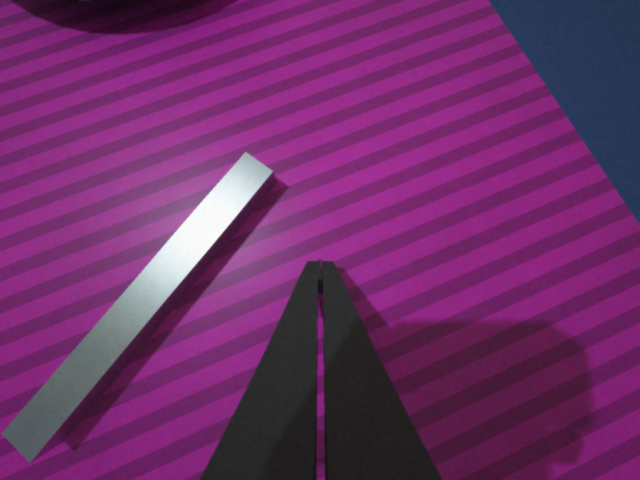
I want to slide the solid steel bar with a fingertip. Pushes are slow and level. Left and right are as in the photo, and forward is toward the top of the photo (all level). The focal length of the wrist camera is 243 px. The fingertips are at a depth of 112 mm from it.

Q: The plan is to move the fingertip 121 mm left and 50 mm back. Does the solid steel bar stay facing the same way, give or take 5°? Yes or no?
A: No

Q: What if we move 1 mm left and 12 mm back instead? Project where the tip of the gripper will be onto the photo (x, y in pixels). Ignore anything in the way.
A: (317, 293)
